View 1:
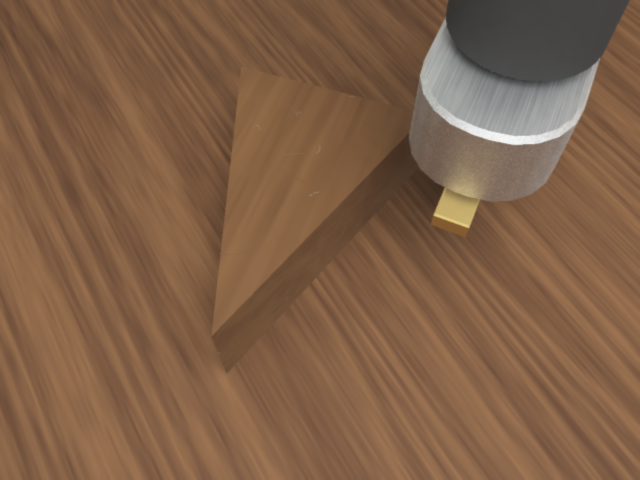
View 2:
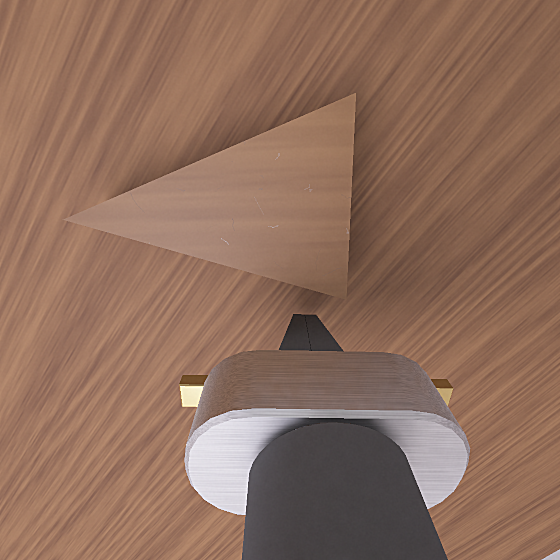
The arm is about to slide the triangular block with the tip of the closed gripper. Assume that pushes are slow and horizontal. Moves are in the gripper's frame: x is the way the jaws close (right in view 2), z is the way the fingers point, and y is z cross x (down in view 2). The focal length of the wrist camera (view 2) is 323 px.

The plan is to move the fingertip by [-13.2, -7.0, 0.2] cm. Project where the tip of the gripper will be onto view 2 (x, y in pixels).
[17, 174]

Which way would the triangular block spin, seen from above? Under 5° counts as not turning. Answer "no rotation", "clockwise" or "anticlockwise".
no rotation

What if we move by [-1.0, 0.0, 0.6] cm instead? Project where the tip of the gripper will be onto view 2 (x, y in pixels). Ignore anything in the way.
[285, 312]

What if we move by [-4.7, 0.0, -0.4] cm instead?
[214, 320]
